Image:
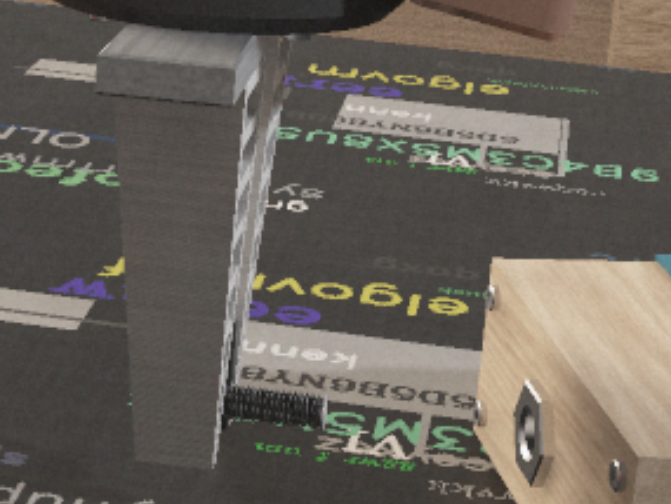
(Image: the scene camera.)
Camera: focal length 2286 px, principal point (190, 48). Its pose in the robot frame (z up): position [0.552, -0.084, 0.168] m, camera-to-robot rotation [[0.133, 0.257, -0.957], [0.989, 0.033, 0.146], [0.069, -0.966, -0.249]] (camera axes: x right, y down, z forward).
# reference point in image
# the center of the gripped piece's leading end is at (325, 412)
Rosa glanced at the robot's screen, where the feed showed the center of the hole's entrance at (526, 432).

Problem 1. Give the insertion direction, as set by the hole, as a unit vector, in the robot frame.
[0.01, 1.00, 0.00]

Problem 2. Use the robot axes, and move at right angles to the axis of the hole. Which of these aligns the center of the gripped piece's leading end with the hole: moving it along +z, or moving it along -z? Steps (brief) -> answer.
Move down in the image ≈ 2.9 mm, along [0.41, 0.00, -0.91]
Move farther from the camera ≈ 5.8 mm, along [-0.91, 0.01, -0.41]
z: 2.9 × -0.91 + 5.8 × -0.41 = -5.0 mm
Answer: -z

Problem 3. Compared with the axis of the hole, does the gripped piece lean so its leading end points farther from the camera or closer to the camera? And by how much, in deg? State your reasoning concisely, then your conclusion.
If it were straight, the gripped piece would be seen about 78° from end-on
It's seen about 94° from end-on
Its back end leans 94 - 78 = 16° farther from the camera, so its leading end points closer to the camera
Answer: Closer, 16°

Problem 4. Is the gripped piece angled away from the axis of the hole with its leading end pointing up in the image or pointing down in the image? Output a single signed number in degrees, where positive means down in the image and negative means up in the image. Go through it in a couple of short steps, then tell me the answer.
Leading end at (325, 412)
10 mm back along its center line: (263, 405)
If it were straight, that would be at (264, 411)
The difference has a component of 6.6 px up in the image
At about 6.33 px/mm, that's 6.6 / 6.33 = 1.0 mm
Its back end leans asin(1.0 / 10) = 6° that way, so its leading end points down in the image
Answer: 6

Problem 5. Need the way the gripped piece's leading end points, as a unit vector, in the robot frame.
[0.29, 0.96, 0.01]

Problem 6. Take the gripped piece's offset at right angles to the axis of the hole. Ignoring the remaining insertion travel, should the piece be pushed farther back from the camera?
Yes.

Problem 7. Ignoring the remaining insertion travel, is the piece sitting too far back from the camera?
No.

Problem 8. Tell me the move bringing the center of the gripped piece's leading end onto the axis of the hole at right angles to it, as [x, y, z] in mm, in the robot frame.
[-4.2, 0.0, -5.0]

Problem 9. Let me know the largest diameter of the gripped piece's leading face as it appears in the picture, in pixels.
37 px

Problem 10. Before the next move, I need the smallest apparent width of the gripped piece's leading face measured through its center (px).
2 px

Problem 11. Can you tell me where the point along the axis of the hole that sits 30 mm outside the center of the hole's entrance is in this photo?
(348, 430)

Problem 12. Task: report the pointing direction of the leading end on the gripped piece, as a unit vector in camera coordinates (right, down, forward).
[0.99, 0.10, -0.14]

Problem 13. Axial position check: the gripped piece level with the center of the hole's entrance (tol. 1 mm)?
No

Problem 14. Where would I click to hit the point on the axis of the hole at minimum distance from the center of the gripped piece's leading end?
(318, 430)

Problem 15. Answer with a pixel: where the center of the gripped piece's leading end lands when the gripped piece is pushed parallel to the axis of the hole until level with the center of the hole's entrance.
(537, 415)

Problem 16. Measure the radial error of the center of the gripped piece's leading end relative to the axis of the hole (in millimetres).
6.5 mm
